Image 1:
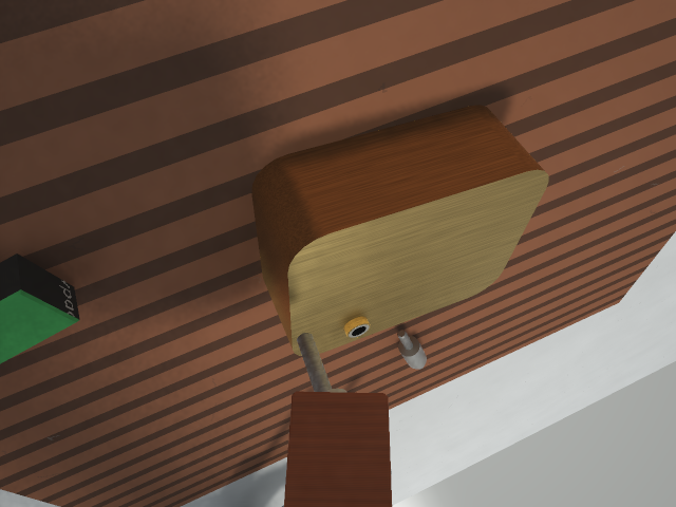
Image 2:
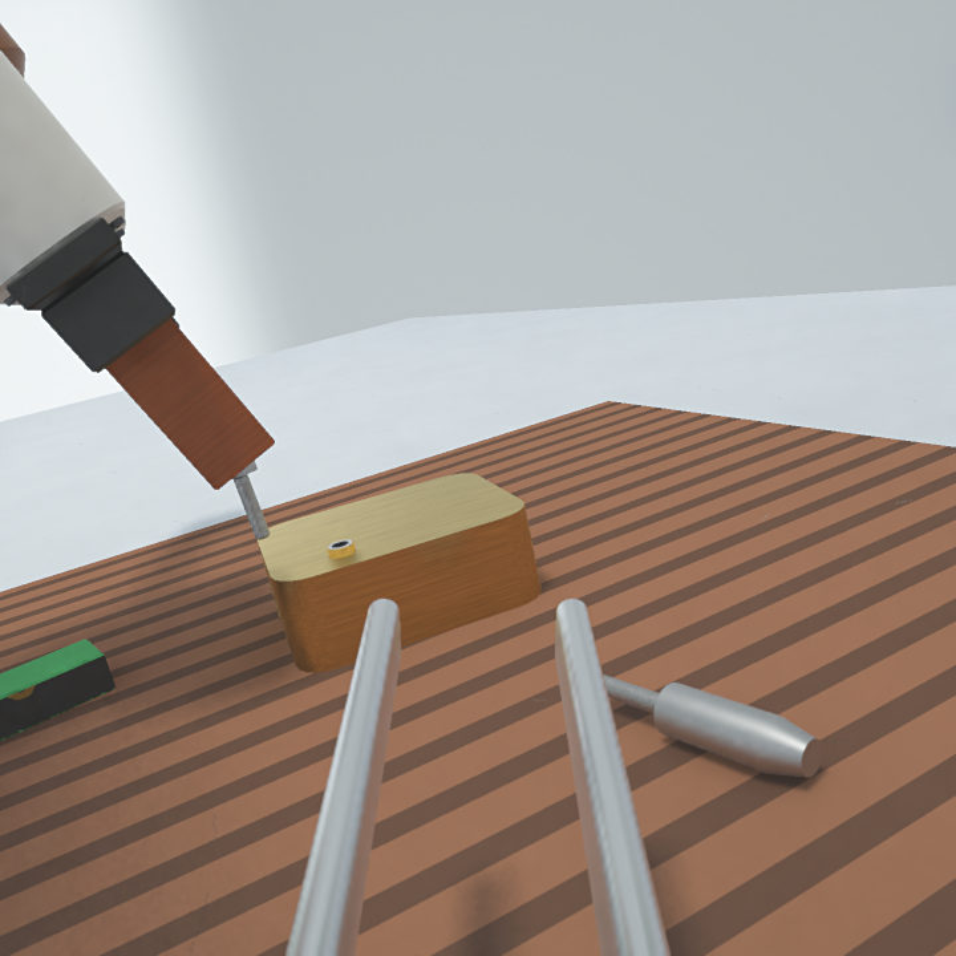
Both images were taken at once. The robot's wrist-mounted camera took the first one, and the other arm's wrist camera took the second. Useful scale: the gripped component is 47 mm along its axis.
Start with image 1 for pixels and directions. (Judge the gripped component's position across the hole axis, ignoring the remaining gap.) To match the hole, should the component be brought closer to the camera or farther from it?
Farther
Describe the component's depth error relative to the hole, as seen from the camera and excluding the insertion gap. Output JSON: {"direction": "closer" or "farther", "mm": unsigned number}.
{"direction": "closer", "mm": 19}
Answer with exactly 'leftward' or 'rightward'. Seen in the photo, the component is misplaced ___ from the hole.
leftward
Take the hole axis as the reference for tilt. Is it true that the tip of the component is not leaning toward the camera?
Yes
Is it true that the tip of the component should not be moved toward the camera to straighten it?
No
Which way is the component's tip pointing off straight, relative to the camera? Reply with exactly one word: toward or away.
away
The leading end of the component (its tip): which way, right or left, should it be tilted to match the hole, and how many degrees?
Left, 3°
